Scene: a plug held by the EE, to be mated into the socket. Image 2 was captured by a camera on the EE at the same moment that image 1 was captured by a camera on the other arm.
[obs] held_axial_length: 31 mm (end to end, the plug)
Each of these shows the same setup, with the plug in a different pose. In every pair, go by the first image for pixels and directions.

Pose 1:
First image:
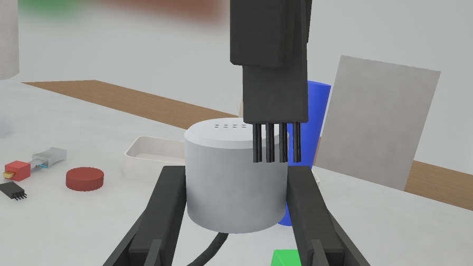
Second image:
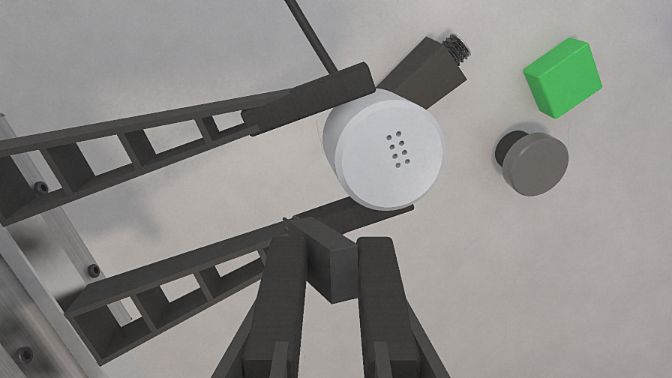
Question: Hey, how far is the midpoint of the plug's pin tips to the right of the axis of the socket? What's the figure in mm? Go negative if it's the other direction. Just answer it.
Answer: 10.6
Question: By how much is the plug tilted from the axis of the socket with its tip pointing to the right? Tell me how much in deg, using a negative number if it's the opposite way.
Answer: 2
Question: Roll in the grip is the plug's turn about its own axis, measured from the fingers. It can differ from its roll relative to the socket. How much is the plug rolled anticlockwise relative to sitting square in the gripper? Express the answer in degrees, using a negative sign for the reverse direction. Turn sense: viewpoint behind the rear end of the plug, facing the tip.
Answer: 3
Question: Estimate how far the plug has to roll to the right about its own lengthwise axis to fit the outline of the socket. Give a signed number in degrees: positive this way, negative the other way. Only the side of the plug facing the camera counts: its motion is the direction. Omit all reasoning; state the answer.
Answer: 20
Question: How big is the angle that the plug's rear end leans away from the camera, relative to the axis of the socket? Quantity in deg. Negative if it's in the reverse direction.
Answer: 17

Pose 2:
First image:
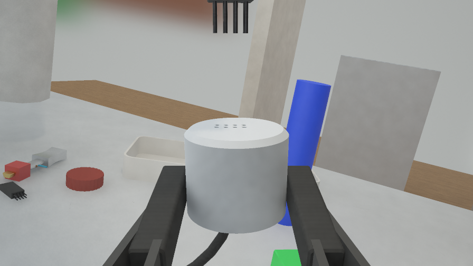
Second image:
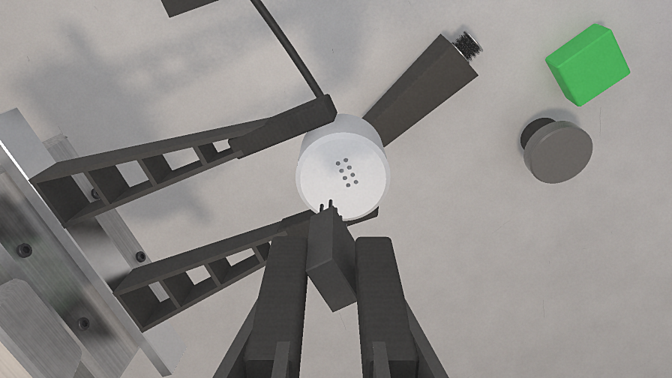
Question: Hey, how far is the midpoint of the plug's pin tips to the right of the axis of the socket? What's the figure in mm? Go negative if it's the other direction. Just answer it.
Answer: 0.0
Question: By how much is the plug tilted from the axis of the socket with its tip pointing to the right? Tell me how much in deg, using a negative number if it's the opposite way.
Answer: 0
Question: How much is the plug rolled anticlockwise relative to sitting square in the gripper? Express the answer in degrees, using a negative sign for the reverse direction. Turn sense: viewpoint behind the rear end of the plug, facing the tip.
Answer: 29
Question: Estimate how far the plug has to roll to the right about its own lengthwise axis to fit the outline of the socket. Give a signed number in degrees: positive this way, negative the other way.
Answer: -5
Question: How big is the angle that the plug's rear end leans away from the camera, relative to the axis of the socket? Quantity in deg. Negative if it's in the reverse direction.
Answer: 0

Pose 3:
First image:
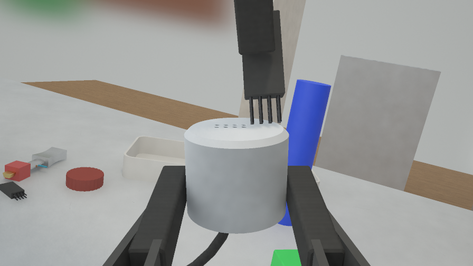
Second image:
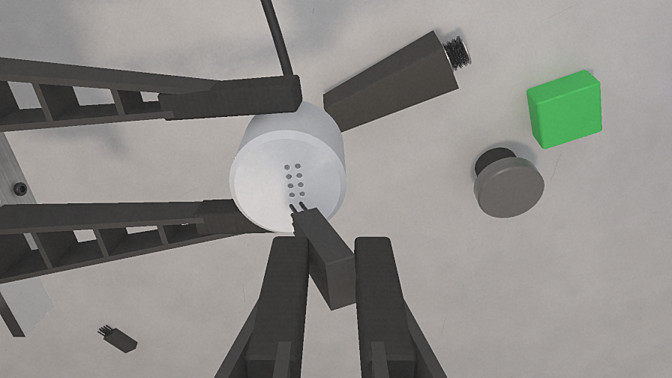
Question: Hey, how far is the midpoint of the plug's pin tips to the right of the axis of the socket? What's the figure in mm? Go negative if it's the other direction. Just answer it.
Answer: 9.9
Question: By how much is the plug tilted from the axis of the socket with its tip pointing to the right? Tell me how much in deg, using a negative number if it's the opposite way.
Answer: 4
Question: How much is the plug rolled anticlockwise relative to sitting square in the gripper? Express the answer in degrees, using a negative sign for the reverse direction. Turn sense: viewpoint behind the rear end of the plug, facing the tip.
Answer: 6
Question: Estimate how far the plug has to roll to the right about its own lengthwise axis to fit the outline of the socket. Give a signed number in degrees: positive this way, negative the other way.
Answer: 1
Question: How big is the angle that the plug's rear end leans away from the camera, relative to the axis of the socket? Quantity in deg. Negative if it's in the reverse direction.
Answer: 20

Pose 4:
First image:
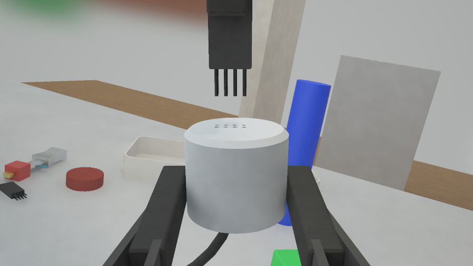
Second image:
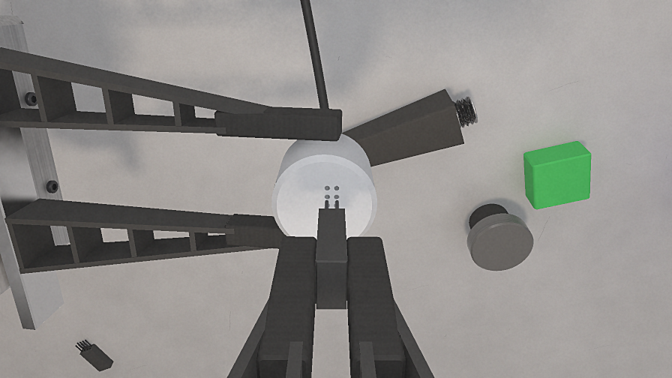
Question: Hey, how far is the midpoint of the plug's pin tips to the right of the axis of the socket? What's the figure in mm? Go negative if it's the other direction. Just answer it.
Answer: 0.0
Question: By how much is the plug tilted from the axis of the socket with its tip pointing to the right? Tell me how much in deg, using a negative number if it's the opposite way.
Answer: 0
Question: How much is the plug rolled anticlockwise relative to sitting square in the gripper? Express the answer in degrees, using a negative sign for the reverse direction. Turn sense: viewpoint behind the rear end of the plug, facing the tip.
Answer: 0
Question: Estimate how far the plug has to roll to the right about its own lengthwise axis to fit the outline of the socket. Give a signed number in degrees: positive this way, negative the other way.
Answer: 0
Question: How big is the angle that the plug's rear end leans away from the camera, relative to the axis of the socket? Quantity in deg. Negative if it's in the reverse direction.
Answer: 0
